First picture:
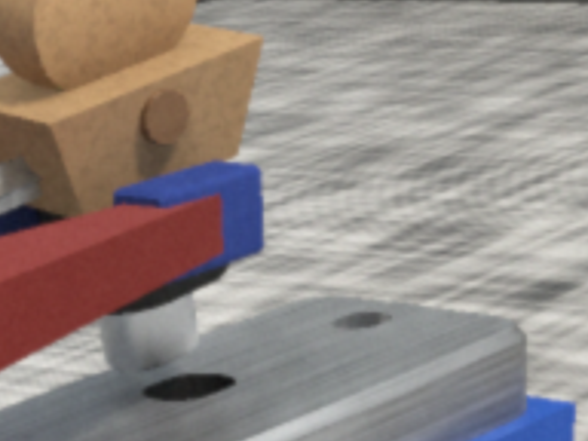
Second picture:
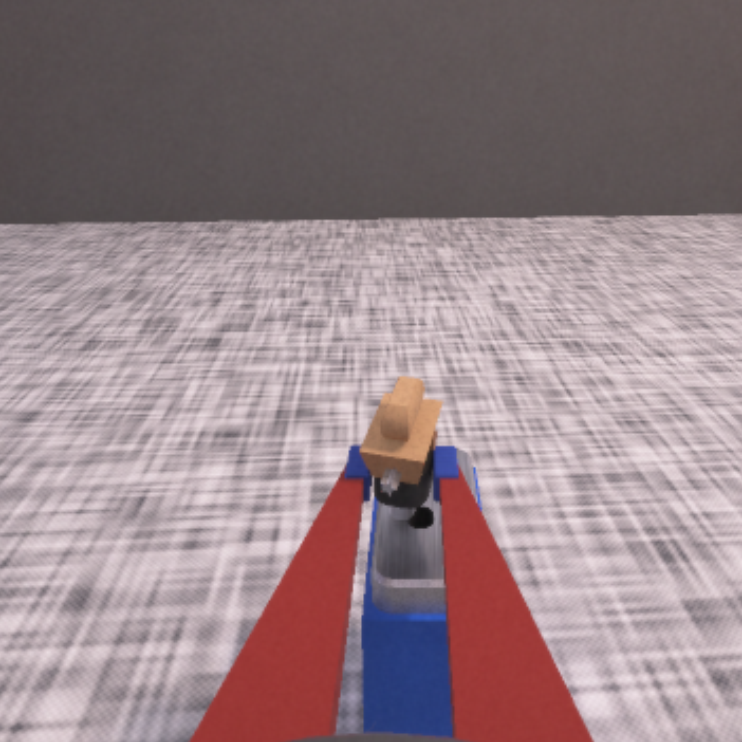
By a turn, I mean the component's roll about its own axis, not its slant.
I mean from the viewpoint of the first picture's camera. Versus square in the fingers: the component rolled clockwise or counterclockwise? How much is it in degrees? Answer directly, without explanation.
clockwise, 13 degrees
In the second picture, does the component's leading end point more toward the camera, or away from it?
away
